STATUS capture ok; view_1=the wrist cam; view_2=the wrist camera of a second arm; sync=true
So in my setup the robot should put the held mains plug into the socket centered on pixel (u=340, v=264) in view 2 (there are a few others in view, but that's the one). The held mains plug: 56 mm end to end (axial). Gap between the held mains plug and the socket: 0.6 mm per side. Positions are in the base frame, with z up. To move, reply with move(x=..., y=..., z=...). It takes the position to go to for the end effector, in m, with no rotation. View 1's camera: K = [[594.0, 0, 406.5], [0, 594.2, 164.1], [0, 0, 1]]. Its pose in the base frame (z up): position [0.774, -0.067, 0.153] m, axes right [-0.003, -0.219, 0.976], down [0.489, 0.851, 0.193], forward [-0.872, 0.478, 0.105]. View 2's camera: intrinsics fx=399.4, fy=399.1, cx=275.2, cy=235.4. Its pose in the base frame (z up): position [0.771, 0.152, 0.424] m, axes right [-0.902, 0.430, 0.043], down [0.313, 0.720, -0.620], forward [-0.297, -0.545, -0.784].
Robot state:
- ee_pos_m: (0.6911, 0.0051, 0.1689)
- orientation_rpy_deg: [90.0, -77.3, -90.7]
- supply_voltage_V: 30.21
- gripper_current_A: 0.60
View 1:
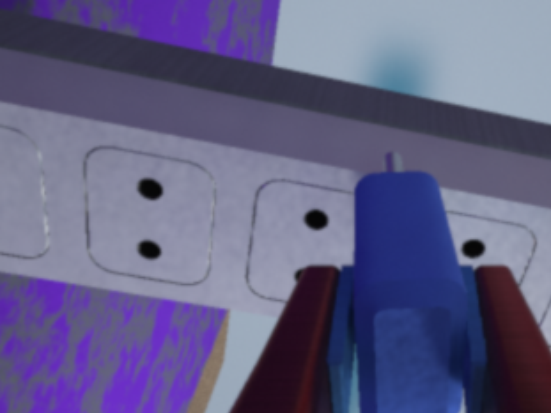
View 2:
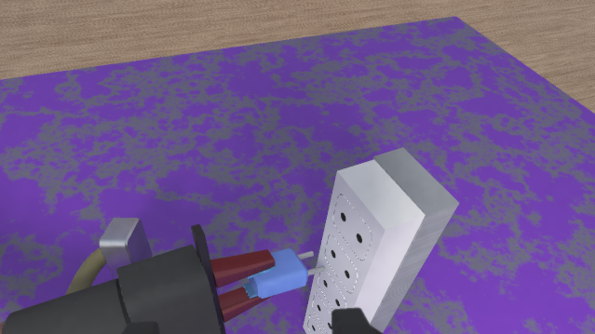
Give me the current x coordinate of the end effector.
0.6911 m
